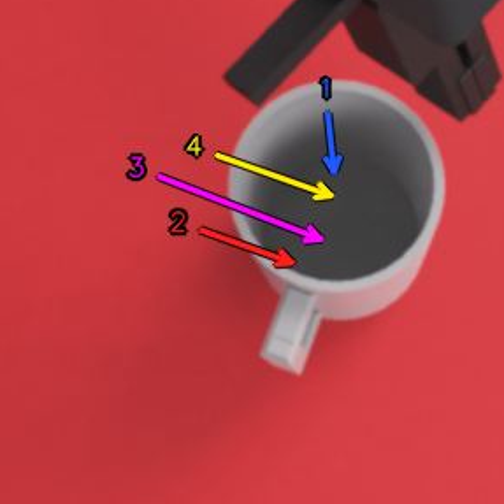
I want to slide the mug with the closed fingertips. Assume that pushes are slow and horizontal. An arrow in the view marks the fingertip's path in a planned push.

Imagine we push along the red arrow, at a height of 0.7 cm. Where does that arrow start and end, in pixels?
From [201, 230] to [291, 262]

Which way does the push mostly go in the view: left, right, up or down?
right

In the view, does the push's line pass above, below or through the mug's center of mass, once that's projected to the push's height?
Below it

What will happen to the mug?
It slides, and turns counterclockwise by about 15° (seen from above).
